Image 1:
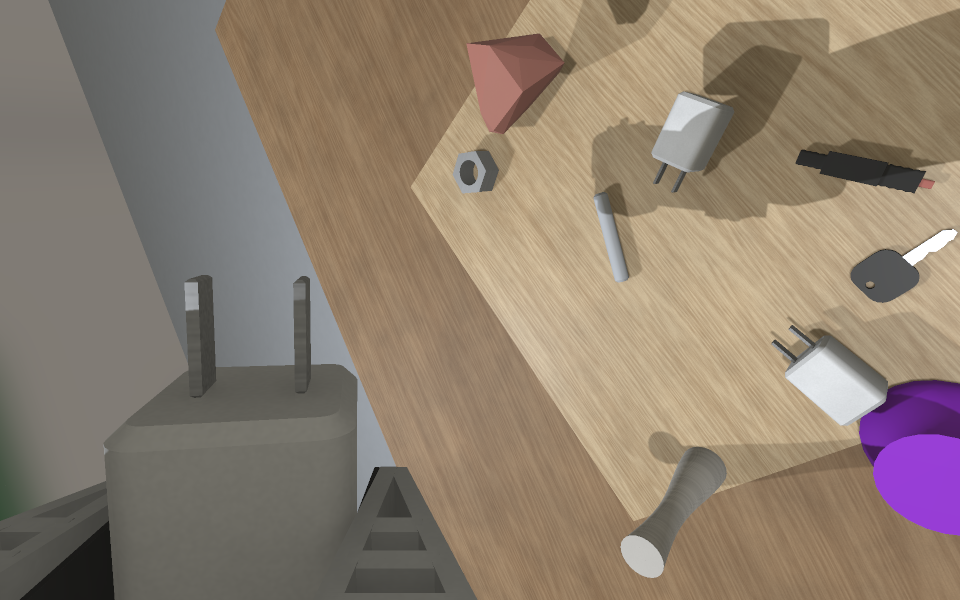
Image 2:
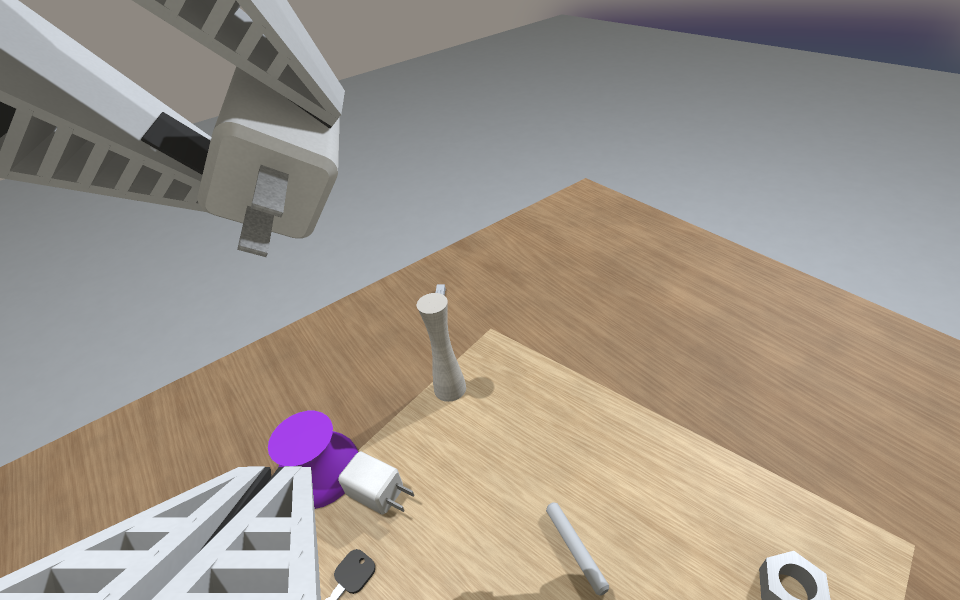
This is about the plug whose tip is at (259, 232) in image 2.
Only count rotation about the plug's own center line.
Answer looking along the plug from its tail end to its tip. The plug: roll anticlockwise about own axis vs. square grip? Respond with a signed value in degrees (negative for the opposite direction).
-14

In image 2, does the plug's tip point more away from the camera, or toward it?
Toward

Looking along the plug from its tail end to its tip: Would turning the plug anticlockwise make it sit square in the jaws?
Yes
